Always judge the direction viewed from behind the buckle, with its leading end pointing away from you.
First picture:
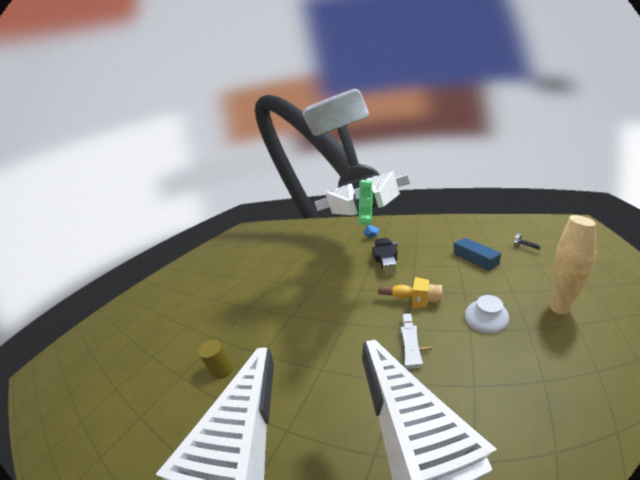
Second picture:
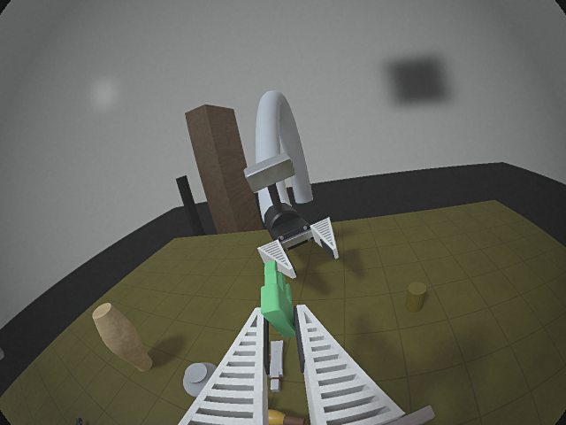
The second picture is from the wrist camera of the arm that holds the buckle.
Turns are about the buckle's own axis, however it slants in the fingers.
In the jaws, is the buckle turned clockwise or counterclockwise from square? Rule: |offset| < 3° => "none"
Counterclockwise
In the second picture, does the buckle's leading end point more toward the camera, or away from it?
Away
